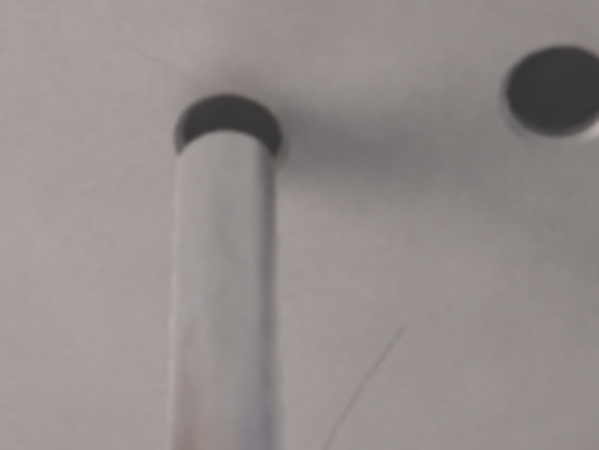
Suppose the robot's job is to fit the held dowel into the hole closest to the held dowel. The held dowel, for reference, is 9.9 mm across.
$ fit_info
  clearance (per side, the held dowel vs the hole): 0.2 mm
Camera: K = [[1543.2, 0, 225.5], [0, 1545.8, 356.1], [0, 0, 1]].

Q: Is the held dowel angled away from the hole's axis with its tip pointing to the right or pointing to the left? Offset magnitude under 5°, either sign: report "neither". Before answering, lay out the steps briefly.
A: Tip at (226, 170)
30 mm back along its center line: (226, 396)
If it were straight, that would be at (186, 374)
The difference has a component of 43.6 px to the right
At about 11.57 px/mm, that's 43.6 / 11.57 = 3.8 mm
Its back end leans asin(3.8 / 30) = 7° that way, so its tip points to the left
Final answer: Left
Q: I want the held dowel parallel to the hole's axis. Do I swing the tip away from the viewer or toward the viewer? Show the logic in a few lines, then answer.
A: If it were straight, the held dowel would be seen about 36° from end-on
It's seen about 40° from end-on
Its back end leans 40 - 36 = 4° away from the viewer, so its tip points toward the viewer
Final answer: Away
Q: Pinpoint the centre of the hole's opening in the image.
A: (231, 142)
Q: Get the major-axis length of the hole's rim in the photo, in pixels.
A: 101 px
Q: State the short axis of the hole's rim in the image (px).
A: 83 px
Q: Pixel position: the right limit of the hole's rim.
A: (280, 152)
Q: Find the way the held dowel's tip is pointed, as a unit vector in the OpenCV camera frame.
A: [0.00, -0.73, 0.68]
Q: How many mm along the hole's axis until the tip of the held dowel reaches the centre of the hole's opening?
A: 4.9 mm
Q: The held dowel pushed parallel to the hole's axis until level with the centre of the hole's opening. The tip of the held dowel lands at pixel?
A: (231, 142)
